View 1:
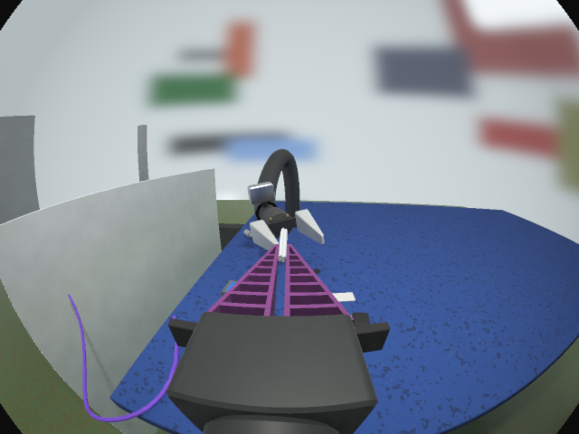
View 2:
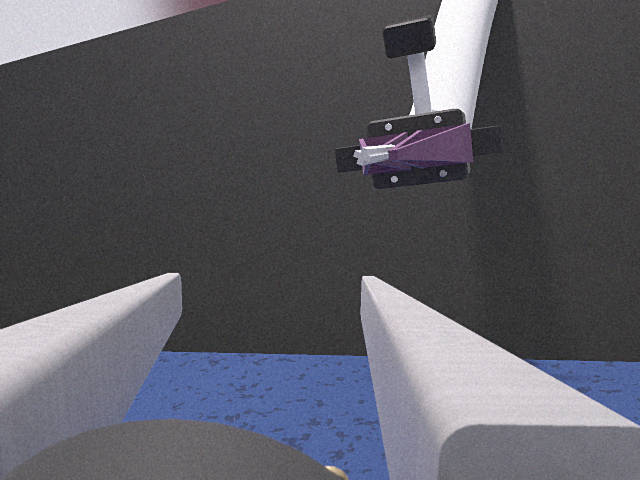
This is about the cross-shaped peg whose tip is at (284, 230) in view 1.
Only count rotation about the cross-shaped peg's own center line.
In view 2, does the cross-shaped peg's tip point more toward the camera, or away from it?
Toward
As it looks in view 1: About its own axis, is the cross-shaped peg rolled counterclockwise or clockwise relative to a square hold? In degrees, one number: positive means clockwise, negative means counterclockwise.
-27
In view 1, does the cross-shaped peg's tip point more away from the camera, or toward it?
Away
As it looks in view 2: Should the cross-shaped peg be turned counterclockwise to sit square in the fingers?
Yes
